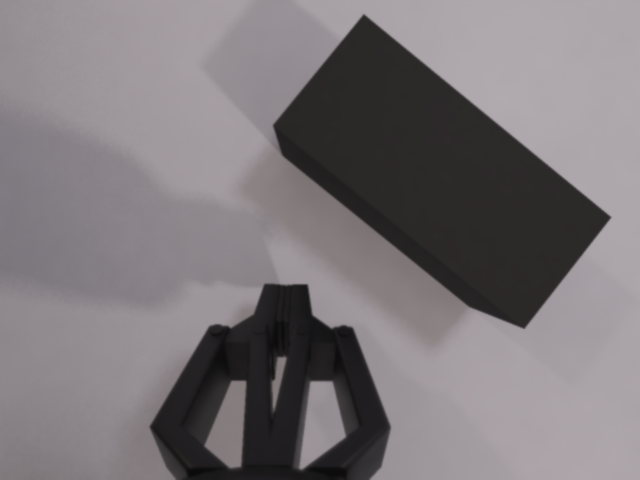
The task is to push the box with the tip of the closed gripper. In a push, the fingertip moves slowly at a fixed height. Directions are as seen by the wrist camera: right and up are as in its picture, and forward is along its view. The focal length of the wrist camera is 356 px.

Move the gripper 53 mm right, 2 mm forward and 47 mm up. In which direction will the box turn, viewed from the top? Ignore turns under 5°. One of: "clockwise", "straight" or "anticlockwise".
straight

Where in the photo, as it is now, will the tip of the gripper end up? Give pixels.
[405, 198]

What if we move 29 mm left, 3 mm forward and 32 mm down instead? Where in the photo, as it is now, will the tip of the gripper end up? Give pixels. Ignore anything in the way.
[223, 373]

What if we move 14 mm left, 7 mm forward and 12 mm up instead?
[257, 274]

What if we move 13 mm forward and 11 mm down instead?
[289, 320]
